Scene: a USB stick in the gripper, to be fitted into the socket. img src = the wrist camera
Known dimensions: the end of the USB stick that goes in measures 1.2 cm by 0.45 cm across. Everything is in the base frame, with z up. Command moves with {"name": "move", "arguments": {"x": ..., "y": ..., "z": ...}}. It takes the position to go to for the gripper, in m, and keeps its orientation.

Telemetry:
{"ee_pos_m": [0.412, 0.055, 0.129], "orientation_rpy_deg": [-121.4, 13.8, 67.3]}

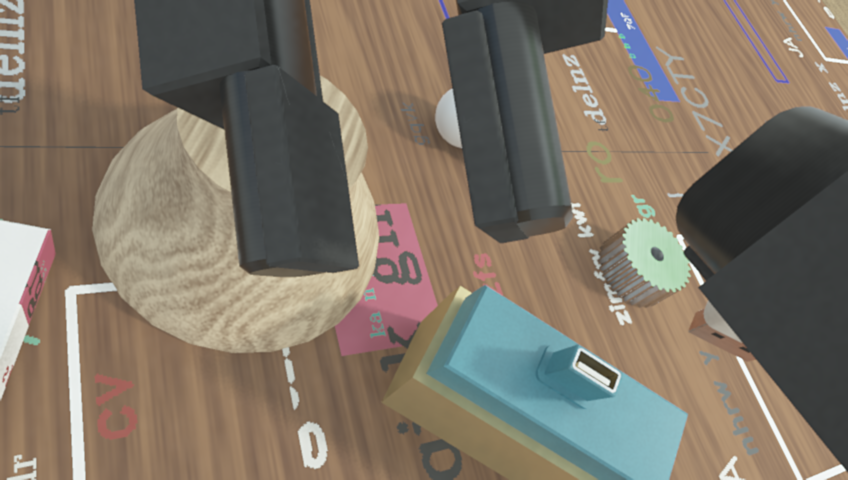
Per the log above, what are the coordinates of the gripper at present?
[0.412, 0.055, 0.129]
